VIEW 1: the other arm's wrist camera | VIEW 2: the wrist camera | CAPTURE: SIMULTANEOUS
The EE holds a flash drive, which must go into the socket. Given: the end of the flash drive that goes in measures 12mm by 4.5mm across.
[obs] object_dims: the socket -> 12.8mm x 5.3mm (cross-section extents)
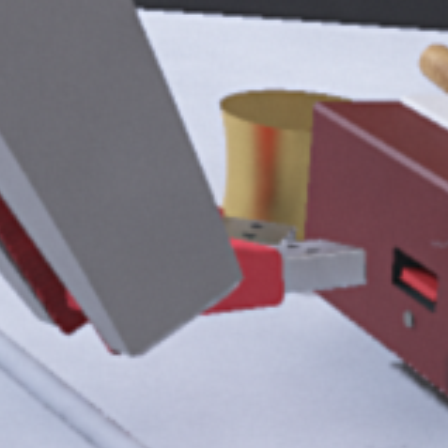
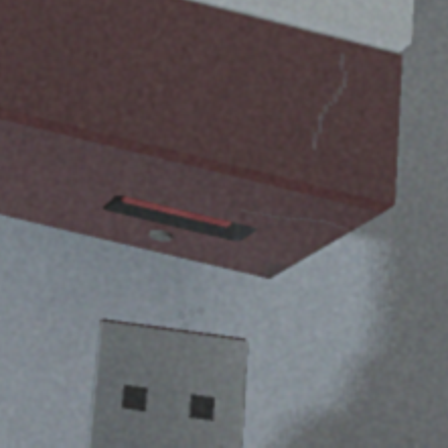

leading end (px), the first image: (343, 261)
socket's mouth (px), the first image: (414, 279)
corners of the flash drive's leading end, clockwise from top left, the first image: (320, 239), (365, 249), (367, 284), (322, 273)
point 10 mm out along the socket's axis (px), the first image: (344, 284)
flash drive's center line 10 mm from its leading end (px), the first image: (273, 269)
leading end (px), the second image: (171, 332)
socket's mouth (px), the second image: (178, 218)
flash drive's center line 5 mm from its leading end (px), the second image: (166, 397)
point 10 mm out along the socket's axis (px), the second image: (164, 336)
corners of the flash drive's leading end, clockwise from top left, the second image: (99, 317), (249, 338), (242, 347), (97, 327)
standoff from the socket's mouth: 0.0103 m
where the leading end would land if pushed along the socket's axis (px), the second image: (186, 209)
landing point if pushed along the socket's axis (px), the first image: (415, 257)
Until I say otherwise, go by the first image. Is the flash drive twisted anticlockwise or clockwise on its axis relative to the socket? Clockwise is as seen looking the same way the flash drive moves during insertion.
anticlockwise
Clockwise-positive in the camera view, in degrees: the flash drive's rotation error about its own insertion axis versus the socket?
-12°
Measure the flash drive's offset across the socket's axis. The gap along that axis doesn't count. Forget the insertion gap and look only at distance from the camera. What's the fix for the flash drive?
Move it away from the camera.
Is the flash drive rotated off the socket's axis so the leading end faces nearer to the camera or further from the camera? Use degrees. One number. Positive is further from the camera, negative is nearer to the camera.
+2
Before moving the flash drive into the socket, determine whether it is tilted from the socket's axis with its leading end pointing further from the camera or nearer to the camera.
further
